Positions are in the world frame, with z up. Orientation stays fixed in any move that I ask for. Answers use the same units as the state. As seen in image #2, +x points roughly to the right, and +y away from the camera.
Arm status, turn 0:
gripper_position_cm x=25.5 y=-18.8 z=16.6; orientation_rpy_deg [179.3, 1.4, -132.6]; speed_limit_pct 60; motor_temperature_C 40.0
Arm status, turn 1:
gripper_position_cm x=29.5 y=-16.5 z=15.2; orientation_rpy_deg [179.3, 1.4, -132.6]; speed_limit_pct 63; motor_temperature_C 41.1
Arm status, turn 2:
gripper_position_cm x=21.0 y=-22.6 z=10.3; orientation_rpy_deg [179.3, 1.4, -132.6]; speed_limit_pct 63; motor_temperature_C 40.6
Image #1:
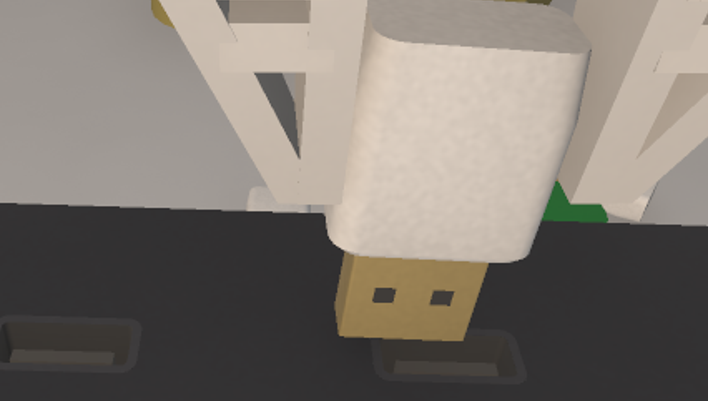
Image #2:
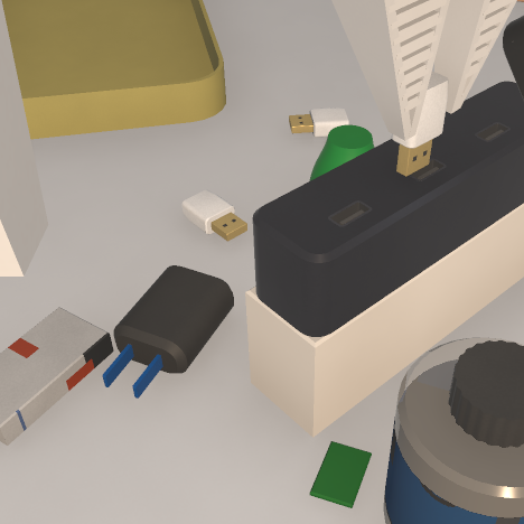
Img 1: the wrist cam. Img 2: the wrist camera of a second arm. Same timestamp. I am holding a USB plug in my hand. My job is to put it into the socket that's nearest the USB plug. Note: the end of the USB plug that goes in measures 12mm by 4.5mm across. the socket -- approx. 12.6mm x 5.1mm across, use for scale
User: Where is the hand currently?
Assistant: x=21.0 y=-22.6 z=10.3
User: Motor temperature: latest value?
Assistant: 40.6 C
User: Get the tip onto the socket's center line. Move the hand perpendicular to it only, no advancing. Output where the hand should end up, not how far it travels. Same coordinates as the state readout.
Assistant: x=21.5 y=-22.4 z=10.3
